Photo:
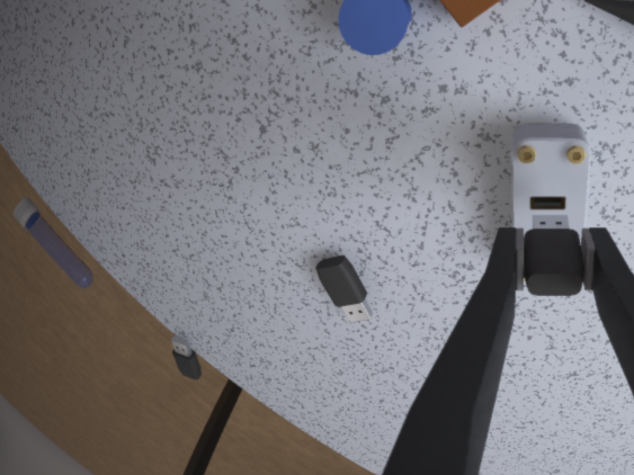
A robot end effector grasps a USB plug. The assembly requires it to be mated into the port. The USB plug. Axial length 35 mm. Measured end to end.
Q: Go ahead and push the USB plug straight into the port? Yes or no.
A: Yes. It's lined up and straight, so guide it straight in.
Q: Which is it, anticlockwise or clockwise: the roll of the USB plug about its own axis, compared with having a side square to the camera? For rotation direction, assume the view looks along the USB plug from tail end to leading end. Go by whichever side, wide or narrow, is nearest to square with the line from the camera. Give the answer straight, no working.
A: Clockwise
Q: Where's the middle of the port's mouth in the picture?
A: [547, 203]
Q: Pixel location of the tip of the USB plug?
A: [549, 220]
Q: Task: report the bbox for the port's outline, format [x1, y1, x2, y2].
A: [530, 196, 565, 209]
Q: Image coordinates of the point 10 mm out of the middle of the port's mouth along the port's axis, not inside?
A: [549, 217]
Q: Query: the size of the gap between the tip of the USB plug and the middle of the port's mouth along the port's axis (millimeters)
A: 11.8 mm
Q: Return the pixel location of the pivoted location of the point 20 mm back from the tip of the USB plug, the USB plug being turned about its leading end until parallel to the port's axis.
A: [552, 254]
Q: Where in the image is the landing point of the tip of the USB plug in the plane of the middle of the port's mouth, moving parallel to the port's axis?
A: [548, 203]
